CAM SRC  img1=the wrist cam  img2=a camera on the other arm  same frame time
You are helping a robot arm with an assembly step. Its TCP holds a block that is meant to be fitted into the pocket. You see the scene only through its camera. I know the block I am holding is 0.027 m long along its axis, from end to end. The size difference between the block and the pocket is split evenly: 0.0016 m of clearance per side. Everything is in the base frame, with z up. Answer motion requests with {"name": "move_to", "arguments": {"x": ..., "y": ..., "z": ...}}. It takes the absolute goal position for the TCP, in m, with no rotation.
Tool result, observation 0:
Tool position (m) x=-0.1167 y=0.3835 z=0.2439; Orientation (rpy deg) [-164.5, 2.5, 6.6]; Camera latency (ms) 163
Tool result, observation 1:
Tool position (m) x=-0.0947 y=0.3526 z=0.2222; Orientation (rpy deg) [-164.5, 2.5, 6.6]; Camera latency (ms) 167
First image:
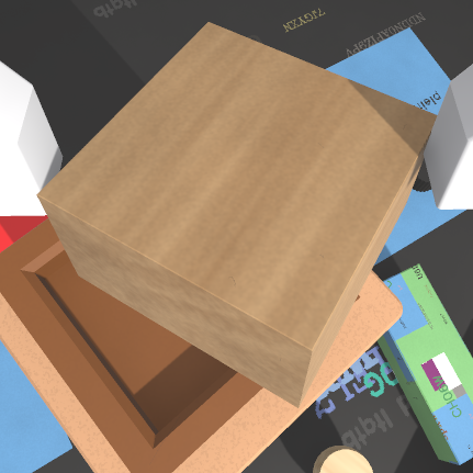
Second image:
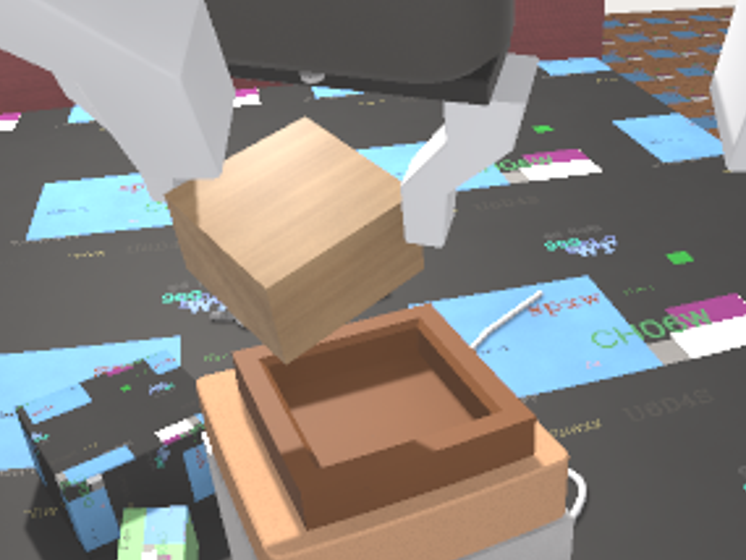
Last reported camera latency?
167 ms

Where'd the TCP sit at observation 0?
x=-0.1167 y=0.3835 z=0.2439
